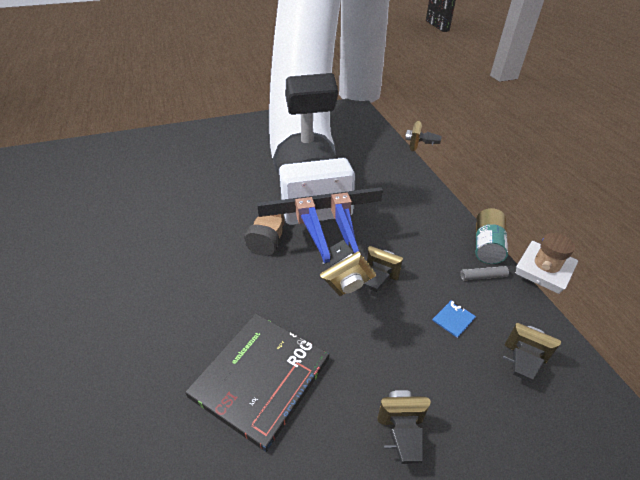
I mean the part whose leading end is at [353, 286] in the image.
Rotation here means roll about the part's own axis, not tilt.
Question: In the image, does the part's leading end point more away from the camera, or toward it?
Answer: toward
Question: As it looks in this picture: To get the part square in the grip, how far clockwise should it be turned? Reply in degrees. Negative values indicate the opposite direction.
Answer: +30
